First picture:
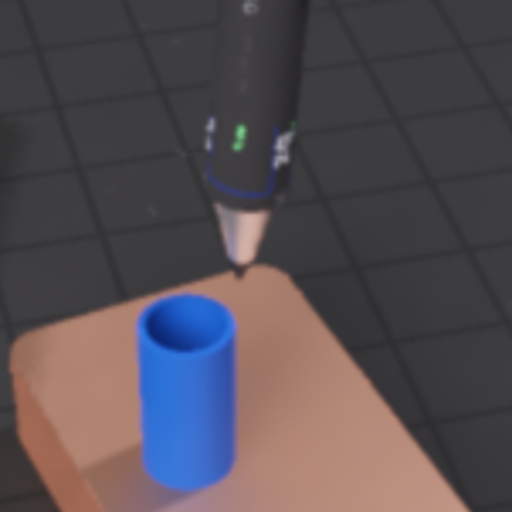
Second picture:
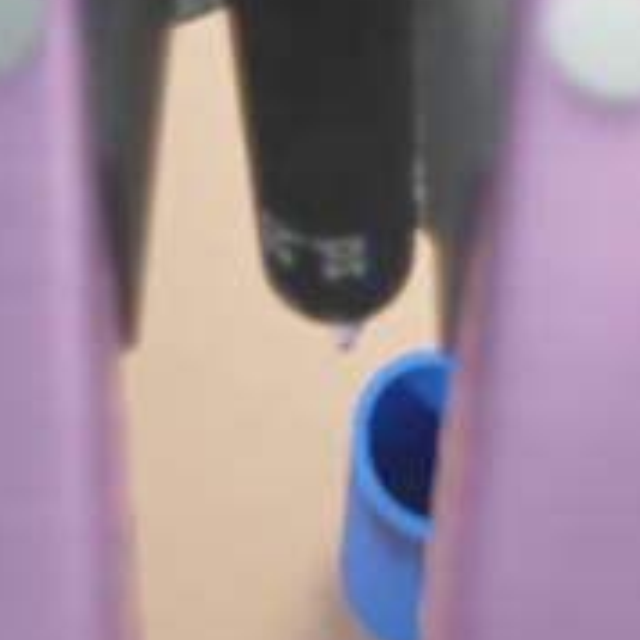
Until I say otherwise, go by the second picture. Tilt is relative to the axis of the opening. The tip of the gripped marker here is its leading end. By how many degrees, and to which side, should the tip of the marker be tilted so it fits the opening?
3.9° to the left
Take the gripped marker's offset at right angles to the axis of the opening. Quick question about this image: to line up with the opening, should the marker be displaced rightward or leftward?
It should be displaced rightward.
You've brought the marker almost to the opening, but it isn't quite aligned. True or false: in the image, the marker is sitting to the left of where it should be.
True
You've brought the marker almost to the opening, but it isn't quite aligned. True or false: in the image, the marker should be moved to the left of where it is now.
False
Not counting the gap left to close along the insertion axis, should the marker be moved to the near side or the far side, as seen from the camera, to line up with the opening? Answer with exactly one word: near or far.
near
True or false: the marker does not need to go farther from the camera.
True
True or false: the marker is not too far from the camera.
False
